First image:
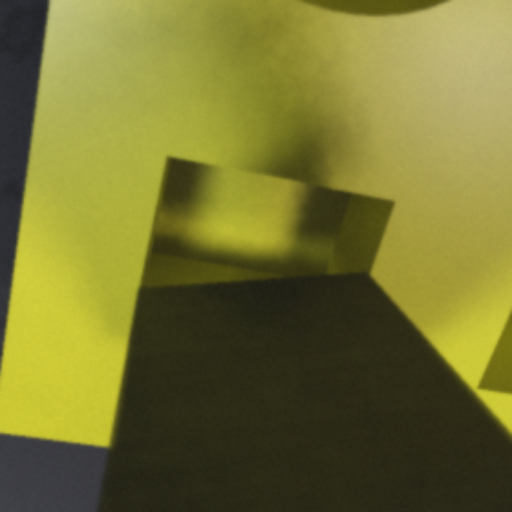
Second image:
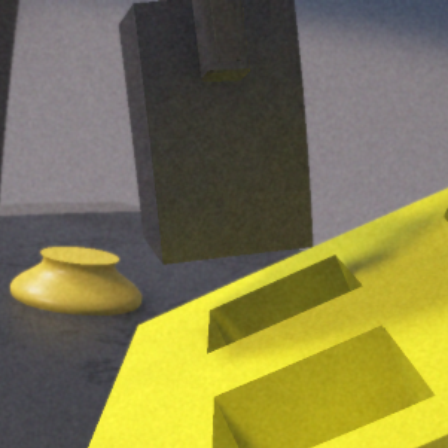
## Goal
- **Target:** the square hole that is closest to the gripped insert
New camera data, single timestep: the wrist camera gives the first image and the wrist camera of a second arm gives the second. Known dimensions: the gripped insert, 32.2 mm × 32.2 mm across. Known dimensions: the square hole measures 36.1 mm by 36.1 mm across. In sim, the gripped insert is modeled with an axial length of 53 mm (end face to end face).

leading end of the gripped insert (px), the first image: [257, 393]
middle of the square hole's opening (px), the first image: [257, 274]
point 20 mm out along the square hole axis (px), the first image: [255, 369]
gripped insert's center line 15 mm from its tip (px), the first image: [272, 455]
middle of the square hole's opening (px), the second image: [277, 299]
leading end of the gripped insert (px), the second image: [222, 241]
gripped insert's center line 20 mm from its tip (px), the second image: [214, 153]
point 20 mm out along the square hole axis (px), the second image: [242, 222]
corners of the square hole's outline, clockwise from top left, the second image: [209, 310], [335, 254], [363, 286], [206, 354]
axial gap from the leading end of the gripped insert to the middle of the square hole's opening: 0.0182 m
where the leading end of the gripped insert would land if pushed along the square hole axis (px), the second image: [255, 311]
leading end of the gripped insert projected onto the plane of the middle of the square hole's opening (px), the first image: [258, 305]
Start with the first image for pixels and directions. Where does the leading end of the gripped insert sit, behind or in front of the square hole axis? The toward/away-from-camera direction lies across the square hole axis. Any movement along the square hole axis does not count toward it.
behind
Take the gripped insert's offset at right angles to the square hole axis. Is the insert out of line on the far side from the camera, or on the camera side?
On the far side from the camera, 6.2 mm.
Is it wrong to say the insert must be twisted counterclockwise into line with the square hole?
Yes
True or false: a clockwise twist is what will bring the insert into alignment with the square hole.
True
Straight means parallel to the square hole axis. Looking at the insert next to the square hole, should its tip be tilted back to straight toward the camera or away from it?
Its tip should be tilted back toward the camera.
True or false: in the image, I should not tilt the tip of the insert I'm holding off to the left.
True
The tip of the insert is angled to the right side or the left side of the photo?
It is angled to the left side.
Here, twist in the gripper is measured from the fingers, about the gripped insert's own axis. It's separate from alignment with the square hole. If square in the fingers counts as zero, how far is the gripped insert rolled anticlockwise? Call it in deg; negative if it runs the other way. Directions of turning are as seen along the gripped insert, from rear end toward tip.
0
